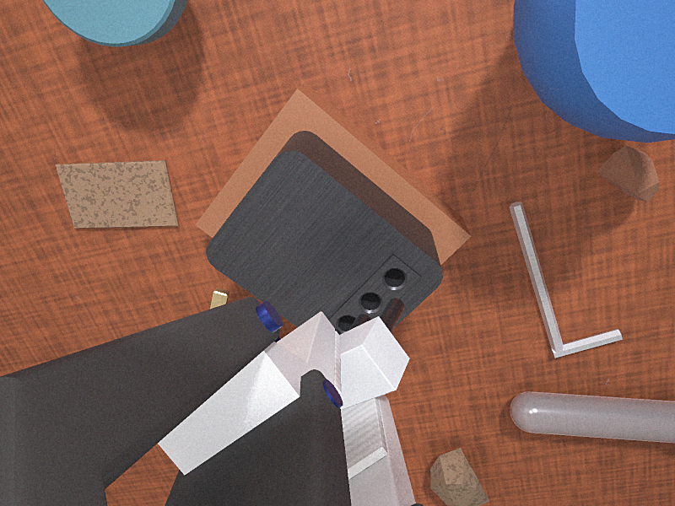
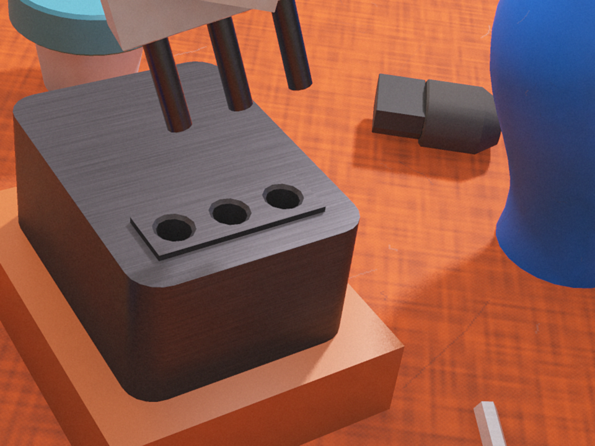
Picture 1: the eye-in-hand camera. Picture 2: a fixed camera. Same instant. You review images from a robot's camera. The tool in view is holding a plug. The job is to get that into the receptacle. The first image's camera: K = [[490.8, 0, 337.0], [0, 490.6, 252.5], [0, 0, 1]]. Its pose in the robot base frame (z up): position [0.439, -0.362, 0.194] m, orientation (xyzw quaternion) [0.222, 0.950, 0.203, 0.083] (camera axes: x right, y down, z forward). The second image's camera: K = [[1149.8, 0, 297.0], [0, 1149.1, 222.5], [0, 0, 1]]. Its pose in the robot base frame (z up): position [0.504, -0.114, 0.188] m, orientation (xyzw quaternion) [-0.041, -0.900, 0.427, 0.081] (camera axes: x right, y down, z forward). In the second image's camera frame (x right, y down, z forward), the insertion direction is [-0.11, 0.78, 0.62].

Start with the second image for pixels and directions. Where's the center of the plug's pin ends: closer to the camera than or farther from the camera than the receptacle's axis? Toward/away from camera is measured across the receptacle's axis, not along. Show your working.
The second image: leading end at x=240, y=105, receptacle at x=230, y=211
The first image: leading end at x=364, y=320, receptacle at x=370, y=302
Let g be the gap along the axis, d the offset away from the second image's camera, and s the offset to the right in the second image
s ≈ 0.1 mm
In the second image it looks 19.9 mm out along the axis: 0.79 g + 0.62 d = 19.9
In the first image it looks 5.3 mm out along the axis: 0.51 g - 0.82 d - 0.26 s = 5.3
Solving: g = 20.4 mm, d = 6.2 mm
Answer: farther

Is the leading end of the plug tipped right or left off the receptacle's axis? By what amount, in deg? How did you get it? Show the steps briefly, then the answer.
Leading end at x=240, y=105
20 mm back along its center line: x=215, y=6
If it were straight, that would be at x=249, y=9
The difference has a component of 34.5 px left
At about 5.71 px/mm, that's 34.5 / 5.71 = 6.0 mm
Its tail end leans asin(6.0 / 20) = 17° that way, so its leading end points right
Answer: right, 17°

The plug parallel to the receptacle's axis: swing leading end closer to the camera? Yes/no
no

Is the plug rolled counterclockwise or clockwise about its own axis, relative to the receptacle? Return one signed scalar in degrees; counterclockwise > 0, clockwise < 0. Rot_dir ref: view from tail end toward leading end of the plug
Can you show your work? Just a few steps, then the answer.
Across its leading end, its midline runs from x=168, y=129 to x=310, y=80
Matched to the receptacle, that would run from x=174, y=135 to x=304, y=75
So it's rolled about 12° clockwise
Answer: -12
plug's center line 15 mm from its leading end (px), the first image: x=345, y=350
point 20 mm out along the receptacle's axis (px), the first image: x=370, y=337
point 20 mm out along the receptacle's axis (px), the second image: x=238, y=125
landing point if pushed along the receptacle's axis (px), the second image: x=232, y=192
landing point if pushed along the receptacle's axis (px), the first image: x=365, y=287
